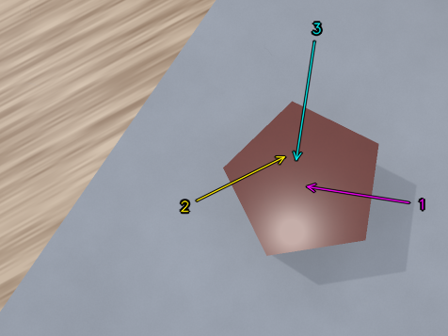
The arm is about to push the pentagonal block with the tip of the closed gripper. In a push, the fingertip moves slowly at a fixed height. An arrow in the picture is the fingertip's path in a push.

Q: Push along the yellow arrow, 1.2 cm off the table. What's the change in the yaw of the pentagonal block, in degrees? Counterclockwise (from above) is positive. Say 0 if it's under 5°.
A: -26
